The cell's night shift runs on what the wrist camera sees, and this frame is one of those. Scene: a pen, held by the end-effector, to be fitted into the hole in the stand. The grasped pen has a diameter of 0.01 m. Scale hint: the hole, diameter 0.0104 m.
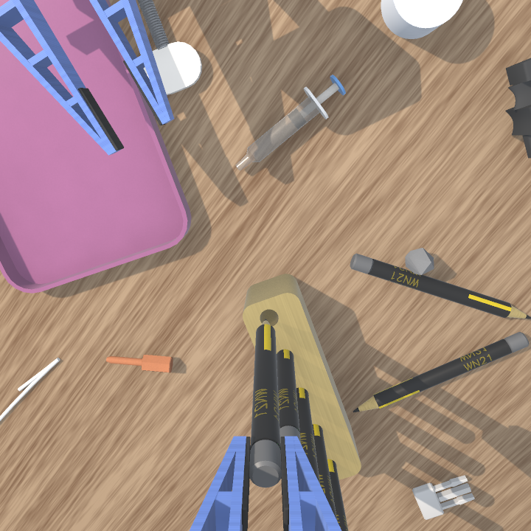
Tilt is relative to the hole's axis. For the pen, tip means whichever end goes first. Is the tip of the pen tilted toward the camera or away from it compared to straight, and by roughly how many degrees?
Toward the camera, 2°

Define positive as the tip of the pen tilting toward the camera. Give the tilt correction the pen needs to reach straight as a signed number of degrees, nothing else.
-2

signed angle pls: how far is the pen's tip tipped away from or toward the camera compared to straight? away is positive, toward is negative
-2°

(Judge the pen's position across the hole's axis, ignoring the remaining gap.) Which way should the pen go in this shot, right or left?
It should go right.

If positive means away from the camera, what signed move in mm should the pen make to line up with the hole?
+1 mm

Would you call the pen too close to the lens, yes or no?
Yes

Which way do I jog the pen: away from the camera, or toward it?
away
